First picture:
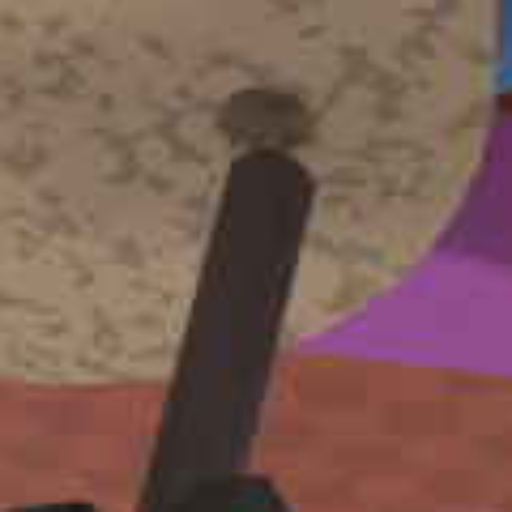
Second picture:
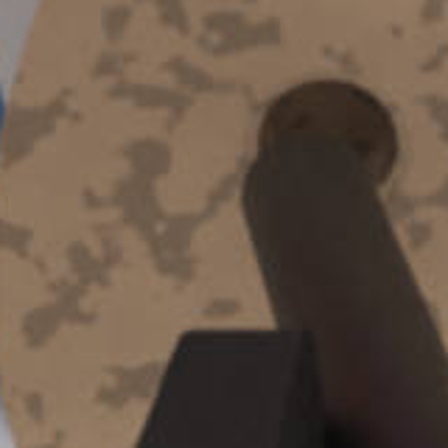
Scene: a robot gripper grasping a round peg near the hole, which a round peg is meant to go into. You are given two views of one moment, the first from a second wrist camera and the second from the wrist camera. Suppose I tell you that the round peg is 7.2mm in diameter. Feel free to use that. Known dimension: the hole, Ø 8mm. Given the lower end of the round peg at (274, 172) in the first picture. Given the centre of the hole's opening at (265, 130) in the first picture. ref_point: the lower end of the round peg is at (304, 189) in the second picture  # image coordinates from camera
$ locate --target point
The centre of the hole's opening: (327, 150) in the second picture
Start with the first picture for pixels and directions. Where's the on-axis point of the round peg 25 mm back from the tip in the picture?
(202, 449)
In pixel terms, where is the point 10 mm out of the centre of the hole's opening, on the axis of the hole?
(255, 232)
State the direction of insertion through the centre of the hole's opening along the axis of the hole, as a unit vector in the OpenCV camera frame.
[0.07, -0.93, 0.36]
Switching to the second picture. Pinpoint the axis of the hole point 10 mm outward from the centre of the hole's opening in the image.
(327, 217)
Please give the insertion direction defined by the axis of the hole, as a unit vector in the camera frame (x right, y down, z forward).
[-0.03, -0.38, 0.92]
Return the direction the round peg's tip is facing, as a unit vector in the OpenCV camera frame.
[-0.18, -0.38, 0.91]
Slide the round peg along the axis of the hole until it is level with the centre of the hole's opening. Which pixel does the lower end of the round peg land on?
(305, 158)
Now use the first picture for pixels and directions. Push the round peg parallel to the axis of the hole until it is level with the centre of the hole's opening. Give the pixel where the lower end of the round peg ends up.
(278, 124)
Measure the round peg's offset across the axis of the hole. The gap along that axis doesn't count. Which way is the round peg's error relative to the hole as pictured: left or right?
Right
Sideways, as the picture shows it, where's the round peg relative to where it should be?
Too far right
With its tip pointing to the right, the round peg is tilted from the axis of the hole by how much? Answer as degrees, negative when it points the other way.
+8
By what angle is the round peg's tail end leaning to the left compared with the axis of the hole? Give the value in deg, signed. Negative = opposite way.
+8
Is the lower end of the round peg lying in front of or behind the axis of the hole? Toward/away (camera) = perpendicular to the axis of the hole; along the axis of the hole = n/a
in front
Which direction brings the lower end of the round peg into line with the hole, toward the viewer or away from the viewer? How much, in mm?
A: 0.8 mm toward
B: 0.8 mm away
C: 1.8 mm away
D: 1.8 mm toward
B
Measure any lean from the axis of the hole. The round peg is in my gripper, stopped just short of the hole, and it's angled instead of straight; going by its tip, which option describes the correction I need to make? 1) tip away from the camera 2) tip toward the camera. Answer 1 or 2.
1
